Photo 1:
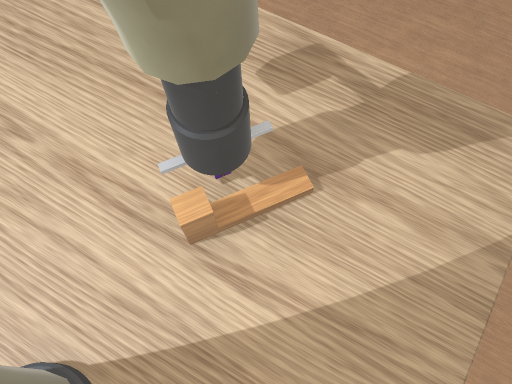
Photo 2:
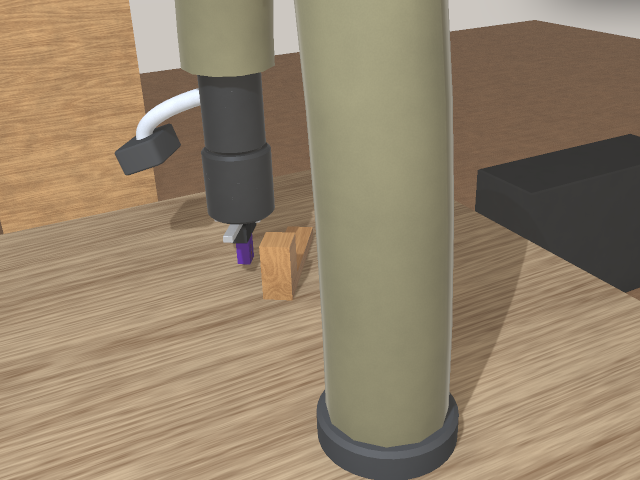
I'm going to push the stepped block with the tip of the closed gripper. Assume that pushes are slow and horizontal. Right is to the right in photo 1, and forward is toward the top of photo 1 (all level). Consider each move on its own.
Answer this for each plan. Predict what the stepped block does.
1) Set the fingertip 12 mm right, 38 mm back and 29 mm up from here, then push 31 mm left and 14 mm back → It slides along with almost no turn.
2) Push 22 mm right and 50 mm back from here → It slides, and turns clockwise by about 35° (seen from above).
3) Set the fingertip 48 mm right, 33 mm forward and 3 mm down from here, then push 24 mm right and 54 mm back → It slides, and turns clockwise by about 20° (seen from above).
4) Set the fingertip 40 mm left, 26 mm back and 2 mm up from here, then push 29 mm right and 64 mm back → It slides, and turns counterclockwise by about 50° (seen from above).
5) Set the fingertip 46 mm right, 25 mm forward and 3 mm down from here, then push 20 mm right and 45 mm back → It slides, and turns clockwise by about 20° (seen from above).
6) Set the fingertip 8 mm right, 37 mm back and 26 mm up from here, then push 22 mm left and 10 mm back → It slides along with almost no turn.
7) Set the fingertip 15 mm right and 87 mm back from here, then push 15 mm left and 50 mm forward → It slides, and turns clockwise by about 10° (seen from above).
